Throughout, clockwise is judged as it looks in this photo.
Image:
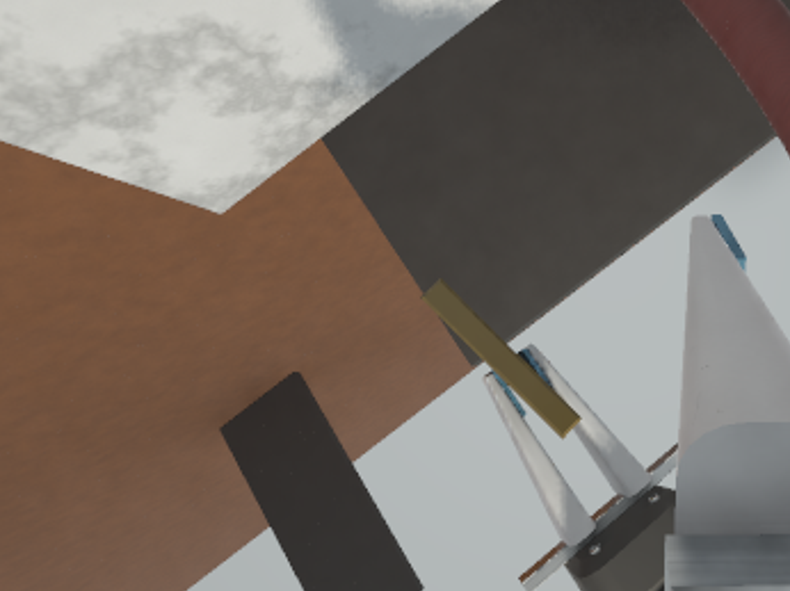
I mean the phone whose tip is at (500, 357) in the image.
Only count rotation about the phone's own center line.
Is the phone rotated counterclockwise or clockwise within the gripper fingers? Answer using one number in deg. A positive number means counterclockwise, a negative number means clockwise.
11
